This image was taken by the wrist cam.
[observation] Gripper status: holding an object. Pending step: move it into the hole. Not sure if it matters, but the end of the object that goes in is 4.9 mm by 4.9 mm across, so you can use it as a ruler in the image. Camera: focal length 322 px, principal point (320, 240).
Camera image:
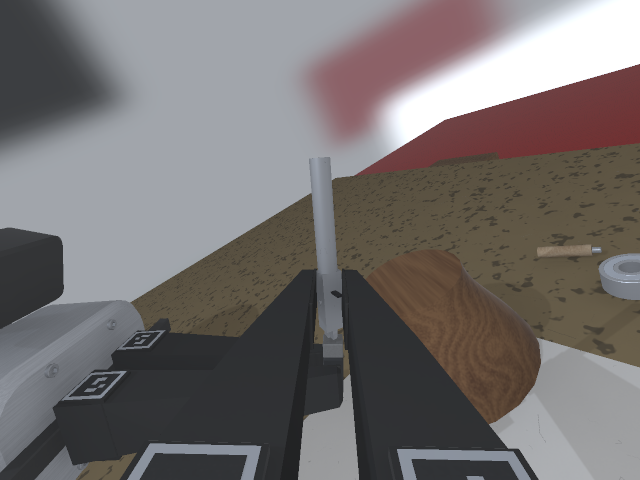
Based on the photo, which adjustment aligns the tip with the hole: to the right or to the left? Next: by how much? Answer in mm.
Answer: 0.0 mm
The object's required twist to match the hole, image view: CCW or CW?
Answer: CW
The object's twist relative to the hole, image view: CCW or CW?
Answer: CCW
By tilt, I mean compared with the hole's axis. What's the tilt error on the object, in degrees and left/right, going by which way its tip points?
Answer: 3° right
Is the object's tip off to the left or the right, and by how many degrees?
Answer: The right, 3°
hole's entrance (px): (332, 338)
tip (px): (332, 337)
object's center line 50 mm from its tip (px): (323, 217)
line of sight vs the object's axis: 58°
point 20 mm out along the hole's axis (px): (331, 293)
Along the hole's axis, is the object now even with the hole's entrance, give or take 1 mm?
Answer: yes
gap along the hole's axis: 0.7 mm
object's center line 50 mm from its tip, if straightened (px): (330, 217)
